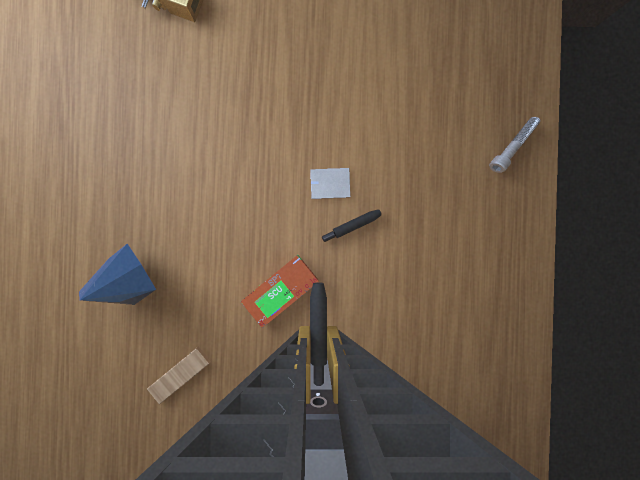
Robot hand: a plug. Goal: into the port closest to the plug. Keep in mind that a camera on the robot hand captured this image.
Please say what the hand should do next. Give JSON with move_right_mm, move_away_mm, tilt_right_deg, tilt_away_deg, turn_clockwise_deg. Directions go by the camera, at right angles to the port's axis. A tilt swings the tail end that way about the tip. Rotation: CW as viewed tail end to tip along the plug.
{"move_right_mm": -0.2, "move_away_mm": 0.2, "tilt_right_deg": 0, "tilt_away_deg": 0, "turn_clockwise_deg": 0}

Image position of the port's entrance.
(318, 401)

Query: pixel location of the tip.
(318, 384)

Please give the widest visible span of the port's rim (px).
12 px

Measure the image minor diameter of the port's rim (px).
8 px

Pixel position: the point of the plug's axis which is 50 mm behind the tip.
(318, 286)

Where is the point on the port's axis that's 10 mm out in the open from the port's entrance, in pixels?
(318, 382)

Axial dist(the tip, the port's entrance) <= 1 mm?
No

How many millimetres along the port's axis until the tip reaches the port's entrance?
9.2 mm

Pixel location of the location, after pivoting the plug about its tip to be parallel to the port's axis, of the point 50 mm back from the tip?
(318, 286)

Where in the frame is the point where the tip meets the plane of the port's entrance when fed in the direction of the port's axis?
(318, 402)

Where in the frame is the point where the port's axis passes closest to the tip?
(318, 383)
